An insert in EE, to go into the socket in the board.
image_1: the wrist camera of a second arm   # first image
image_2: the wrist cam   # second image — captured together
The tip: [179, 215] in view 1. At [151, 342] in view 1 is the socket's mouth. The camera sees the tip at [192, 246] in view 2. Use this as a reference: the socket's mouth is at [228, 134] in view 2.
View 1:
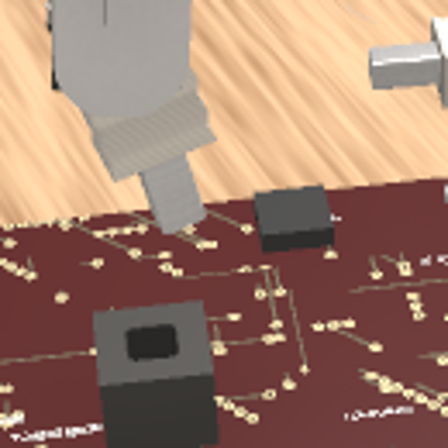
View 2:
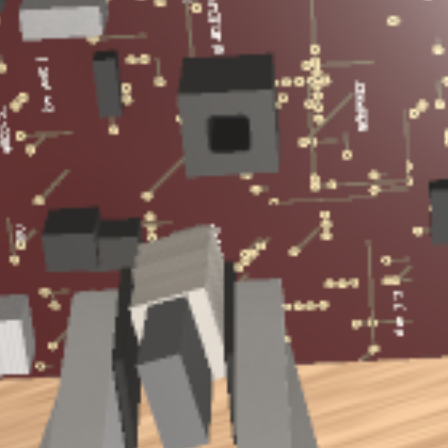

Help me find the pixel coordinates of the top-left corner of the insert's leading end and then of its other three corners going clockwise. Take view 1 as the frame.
[151, 213], [194, 195], [208, 218], [164, 236]

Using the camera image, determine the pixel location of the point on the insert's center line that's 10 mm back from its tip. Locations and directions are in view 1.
[152, 137]

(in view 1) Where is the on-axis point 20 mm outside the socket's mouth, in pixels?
[137, 196]

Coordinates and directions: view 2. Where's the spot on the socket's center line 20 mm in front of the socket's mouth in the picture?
[222, 216]

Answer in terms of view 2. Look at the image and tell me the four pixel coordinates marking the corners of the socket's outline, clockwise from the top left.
[206, 116], [247, 114], [251, 150], [209, 153]

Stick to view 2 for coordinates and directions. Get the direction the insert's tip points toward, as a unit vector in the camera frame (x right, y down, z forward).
[-0.01, -0.20, 0.98]

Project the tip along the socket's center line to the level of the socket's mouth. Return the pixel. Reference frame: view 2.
[201, 162]

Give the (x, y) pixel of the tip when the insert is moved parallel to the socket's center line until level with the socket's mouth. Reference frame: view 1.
[191, 361]

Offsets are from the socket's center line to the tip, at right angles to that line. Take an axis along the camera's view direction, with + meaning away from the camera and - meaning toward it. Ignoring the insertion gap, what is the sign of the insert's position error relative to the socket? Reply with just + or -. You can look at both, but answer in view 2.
+

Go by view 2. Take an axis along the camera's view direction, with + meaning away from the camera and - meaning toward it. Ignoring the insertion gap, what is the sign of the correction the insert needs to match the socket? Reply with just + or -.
-

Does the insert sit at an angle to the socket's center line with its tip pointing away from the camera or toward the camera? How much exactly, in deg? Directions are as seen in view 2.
12° away

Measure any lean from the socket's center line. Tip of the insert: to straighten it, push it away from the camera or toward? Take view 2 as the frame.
Toward

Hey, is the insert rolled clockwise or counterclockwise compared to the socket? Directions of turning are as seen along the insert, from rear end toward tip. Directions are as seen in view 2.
counterclockwise

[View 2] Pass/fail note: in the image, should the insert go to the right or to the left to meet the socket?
To the right

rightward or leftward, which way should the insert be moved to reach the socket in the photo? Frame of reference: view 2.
rightward

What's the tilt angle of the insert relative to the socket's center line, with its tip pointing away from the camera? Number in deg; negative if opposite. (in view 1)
-1
